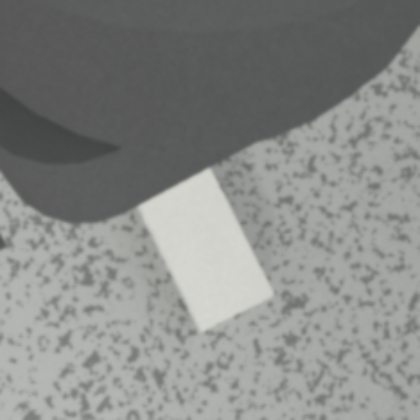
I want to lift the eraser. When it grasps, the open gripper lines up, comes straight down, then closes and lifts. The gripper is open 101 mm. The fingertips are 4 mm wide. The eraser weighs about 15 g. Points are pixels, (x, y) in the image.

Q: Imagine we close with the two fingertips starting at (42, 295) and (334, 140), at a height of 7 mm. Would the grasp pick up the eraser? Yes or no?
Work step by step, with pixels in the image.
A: Way in: clear.
The fingers overlap it by 6 mm from their tips.
Width at the pads: 23 mm
Once gripped, the pads press on it head-on.
Weight: about 15 g
Center of mass: (192, 225), 3 mm horizontally from the middle of where it's gripped
The pads can hold that.
Answer: Yes
